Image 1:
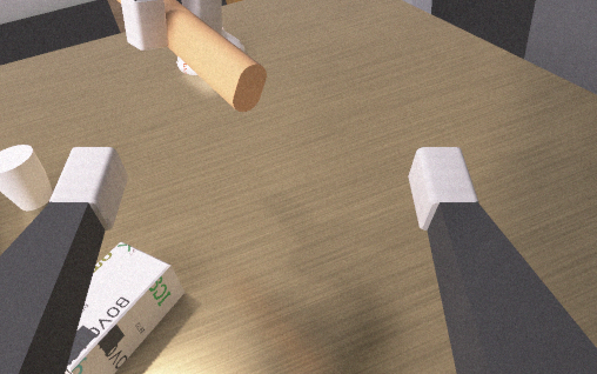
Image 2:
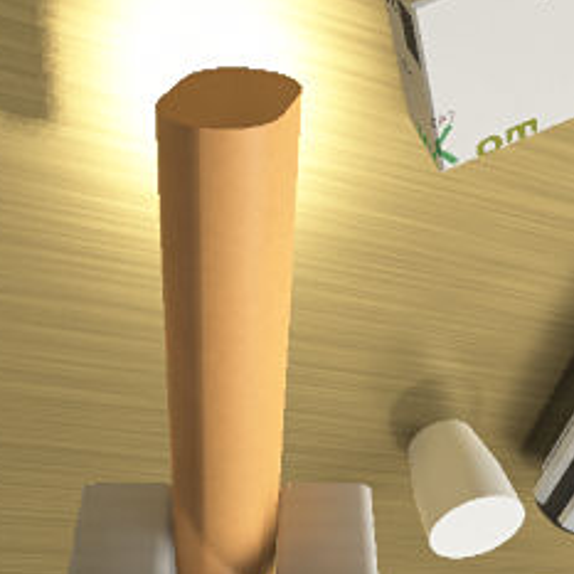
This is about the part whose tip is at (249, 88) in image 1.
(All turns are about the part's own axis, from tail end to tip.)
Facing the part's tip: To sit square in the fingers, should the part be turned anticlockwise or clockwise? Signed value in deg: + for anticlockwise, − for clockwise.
15
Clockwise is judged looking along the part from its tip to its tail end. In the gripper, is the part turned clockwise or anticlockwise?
Clockwise
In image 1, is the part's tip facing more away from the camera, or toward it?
Toward
